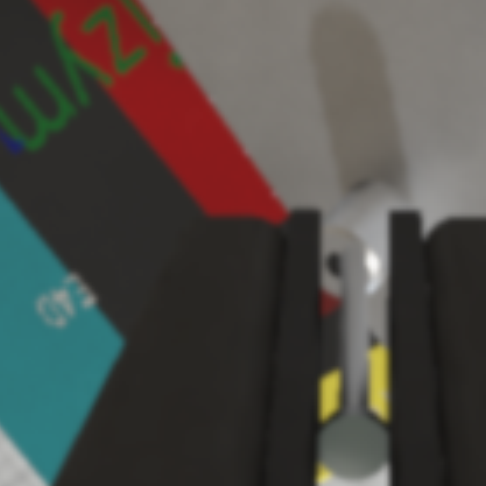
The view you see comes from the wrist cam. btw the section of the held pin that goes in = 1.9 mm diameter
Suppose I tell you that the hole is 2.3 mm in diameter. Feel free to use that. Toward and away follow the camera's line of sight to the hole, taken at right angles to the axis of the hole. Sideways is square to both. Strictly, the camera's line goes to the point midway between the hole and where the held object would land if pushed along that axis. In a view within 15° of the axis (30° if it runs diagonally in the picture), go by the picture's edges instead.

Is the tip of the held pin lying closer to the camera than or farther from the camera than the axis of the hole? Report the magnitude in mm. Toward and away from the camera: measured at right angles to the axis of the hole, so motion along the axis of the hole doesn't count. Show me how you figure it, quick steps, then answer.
Leading end at (355, 240), hole at (338, 265)
Gap along the axis ≈ 4.1 mm
Pushed straight in, it lands at (381, 211)
Its miss has a component of 69.3 px closer to the camera
Scale that way ≈ 9.88 px/mm
Offset = 69.3 / 9.88 = 7.0 mm
So: Closer, 7.0 mm

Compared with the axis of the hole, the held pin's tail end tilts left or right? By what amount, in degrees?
Right, 17°

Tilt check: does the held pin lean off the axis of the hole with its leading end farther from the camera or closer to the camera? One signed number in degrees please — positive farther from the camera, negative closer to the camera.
24
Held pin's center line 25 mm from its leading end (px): (353, 430)
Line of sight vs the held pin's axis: 25°
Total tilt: 29°
